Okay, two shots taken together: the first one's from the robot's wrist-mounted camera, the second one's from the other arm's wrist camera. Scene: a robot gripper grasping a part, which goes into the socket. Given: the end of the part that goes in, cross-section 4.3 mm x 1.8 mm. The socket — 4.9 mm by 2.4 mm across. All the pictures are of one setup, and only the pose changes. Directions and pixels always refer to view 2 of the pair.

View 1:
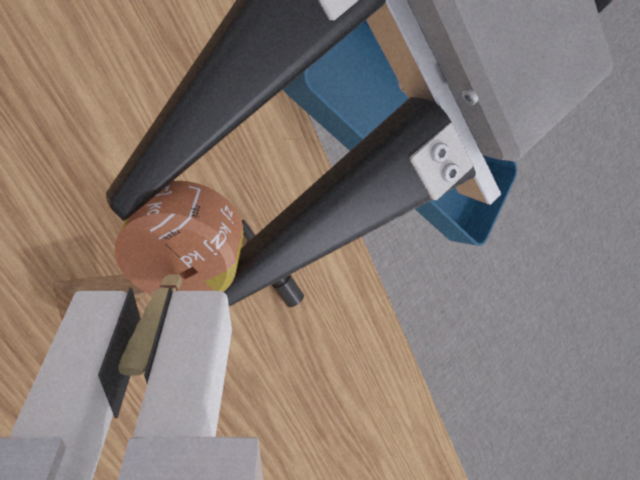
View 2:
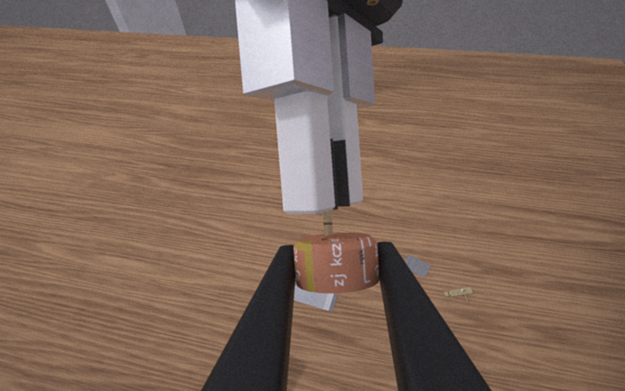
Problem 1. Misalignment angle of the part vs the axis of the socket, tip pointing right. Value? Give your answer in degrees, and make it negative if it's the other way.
-2
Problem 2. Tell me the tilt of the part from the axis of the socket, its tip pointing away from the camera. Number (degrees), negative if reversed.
-8
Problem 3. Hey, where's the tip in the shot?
[328, 235]
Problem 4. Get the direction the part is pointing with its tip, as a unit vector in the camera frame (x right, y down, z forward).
[0.04, 0.99, -0.11]

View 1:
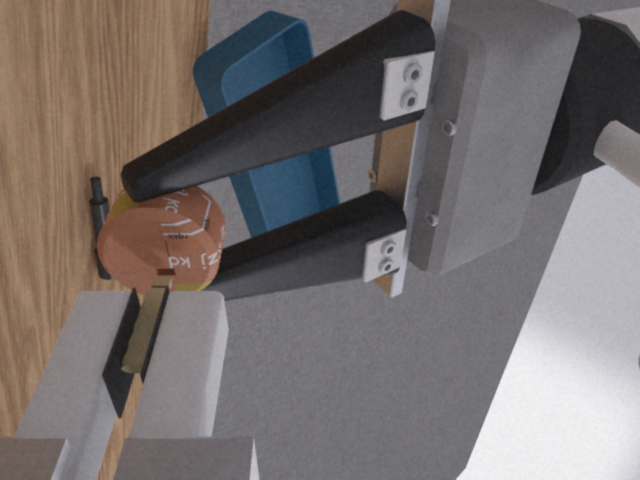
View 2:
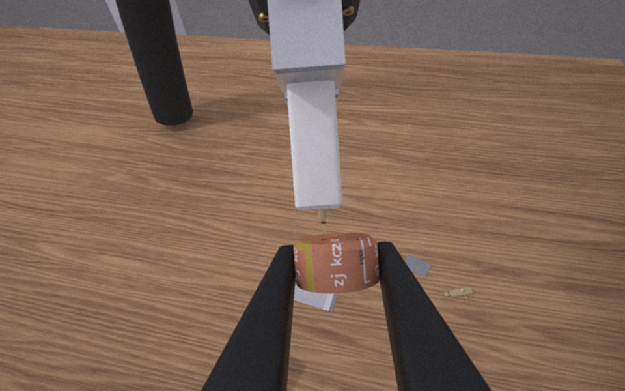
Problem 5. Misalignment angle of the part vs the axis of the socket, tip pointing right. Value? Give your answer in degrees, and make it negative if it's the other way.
0
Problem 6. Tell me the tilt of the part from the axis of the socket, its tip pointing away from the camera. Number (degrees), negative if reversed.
0
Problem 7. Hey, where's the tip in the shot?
[324, 233]
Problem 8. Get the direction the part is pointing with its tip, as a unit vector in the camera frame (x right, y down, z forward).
[0.07, 1.00, 0.03]

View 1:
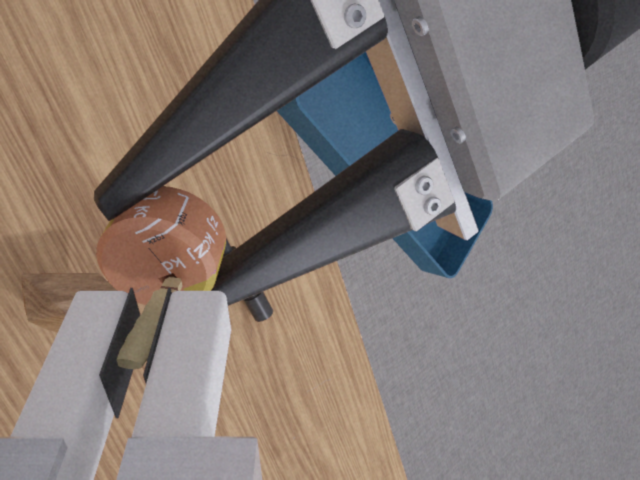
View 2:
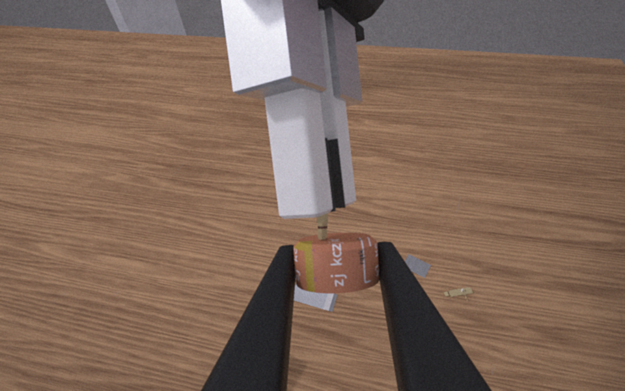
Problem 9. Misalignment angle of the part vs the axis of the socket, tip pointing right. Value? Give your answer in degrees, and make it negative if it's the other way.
-5
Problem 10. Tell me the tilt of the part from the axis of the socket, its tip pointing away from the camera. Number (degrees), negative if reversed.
-4
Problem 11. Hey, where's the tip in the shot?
[322, 239]
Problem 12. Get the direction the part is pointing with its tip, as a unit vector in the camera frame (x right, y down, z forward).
[-0.02, 1.00, -0.04]

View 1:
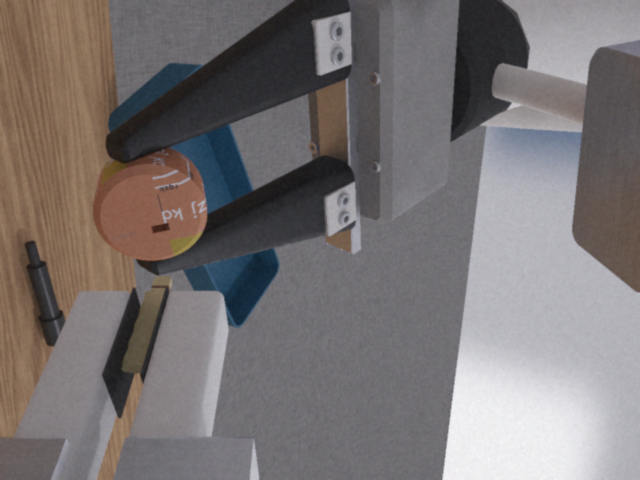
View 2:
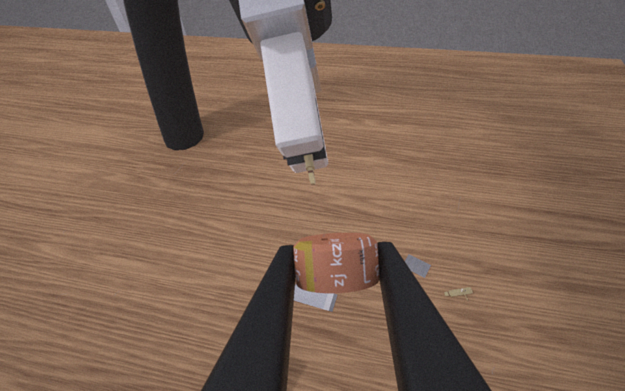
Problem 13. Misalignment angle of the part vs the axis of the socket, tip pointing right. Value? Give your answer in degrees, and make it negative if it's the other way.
+6
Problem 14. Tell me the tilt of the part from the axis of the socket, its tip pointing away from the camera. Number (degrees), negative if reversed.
-14
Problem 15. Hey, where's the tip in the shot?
[313, 184]
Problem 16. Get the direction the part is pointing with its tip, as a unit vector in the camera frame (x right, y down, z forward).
[0.16, 0.96, -0.22]

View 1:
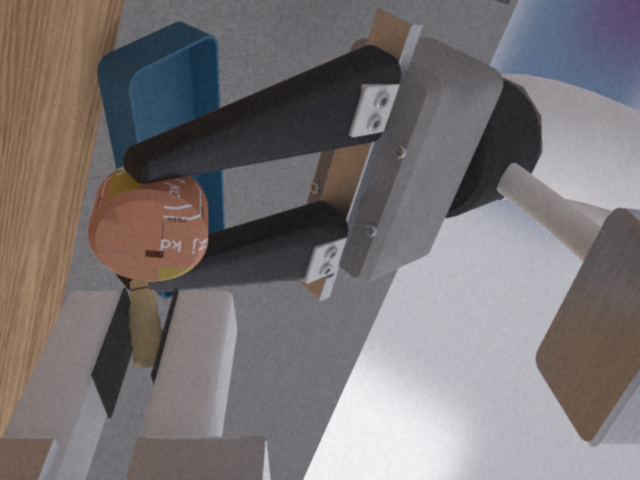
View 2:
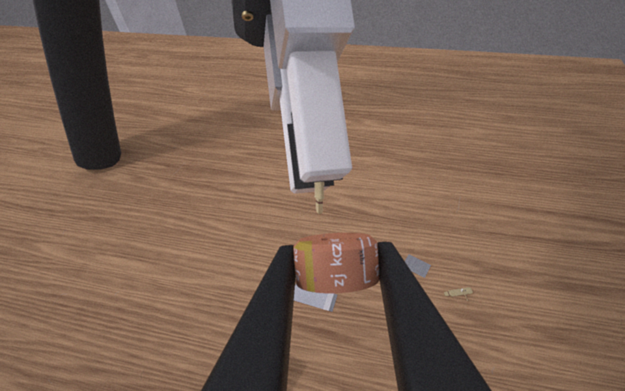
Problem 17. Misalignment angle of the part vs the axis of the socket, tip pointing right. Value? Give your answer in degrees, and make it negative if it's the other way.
-4
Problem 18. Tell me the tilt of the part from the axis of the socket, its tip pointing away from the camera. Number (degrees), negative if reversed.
+9
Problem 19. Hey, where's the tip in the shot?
[319, 212]
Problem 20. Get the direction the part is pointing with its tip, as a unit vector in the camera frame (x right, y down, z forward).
[0.00, 0.98, 0.19]
